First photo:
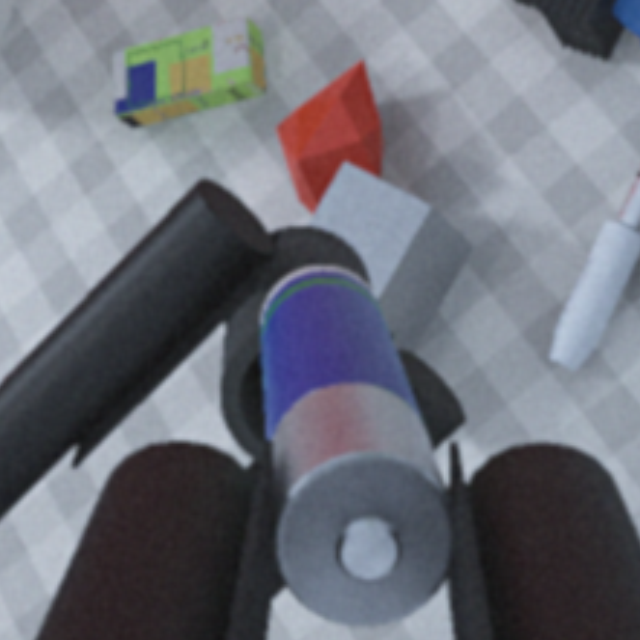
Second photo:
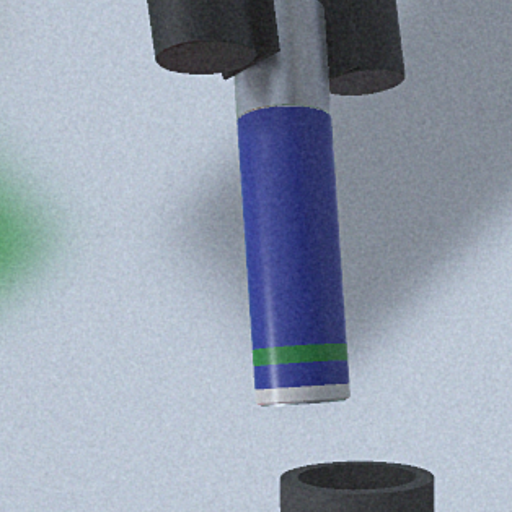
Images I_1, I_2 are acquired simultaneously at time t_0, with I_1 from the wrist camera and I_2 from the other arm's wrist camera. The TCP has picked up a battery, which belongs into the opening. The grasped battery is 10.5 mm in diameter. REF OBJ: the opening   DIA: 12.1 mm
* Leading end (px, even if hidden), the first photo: [321, 324]
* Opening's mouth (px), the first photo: [305, 396]
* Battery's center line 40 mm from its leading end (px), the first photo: [361, 514]
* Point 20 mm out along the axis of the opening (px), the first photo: [311, 507]
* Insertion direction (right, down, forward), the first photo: [-0.05, -0.25, 0.97]
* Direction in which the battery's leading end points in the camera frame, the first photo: [-0.08, -0.14, 0.99]
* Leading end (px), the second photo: [303, 403]
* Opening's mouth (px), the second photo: [356, 476]
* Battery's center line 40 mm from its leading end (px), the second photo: [279, 45]
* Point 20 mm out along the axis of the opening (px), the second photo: [355, 279]
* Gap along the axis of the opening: 7 mm
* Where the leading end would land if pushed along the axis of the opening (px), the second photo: [304, 461]
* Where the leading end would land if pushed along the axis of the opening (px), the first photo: [319, 296]
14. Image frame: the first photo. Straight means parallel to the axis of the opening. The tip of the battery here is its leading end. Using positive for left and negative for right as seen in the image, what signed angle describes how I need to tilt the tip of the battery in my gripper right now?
-2°
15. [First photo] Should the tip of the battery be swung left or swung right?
It should be swung right.
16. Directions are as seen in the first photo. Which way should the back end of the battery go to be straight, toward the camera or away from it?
Away from the camera, by 6°.
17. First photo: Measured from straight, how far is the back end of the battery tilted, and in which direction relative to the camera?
6°, toward the camera
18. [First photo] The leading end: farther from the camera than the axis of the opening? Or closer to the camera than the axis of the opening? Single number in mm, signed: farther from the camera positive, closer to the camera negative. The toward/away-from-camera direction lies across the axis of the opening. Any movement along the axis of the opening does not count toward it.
-10
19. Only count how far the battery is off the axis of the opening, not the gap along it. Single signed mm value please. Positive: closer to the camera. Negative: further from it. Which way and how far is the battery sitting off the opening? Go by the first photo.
10
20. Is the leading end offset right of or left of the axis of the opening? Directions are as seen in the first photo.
Right
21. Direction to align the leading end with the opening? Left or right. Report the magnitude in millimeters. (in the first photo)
Left, 2 mm
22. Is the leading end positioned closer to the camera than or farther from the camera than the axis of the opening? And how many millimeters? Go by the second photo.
Farther, 8 mm
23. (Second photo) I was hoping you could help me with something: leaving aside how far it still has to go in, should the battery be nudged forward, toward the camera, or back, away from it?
forward
